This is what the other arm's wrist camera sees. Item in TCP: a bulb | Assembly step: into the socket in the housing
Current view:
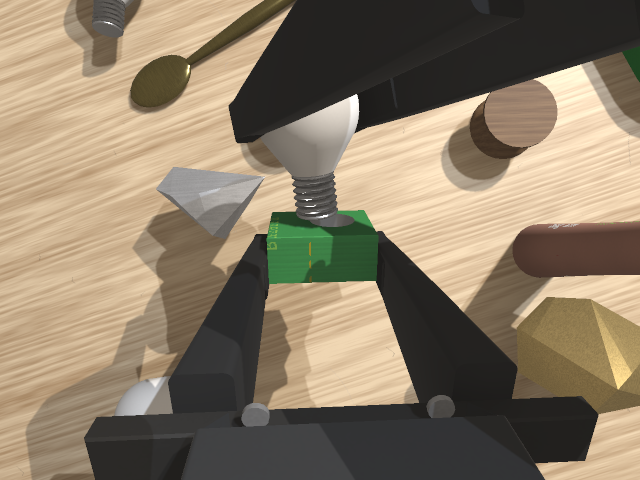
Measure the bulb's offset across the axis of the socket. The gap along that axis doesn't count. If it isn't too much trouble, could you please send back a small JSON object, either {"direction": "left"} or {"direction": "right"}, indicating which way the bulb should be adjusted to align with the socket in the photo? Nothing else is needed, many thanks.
{"direction": "right"}
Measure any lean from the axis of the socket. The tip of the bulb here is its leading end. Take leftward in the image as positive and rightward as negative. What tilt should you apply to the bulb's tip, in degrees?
5°
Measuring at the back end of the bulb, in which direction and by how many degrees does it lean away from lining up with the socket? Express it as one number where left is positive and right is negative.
+5°
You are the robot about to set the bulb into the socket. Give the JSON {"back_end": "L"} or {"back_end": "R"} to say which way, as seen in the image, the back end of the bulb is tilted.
{"back_end": "L"}
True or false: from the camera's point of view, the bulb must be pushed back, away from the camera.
True
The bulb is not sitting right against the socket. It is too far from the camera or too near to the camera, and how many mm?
Too near to the camera, by 5.1 mm.
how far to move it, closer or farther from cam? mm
farther, 5.1 mm
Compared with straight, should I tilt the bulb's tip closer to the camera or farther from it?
Closer to the camera.
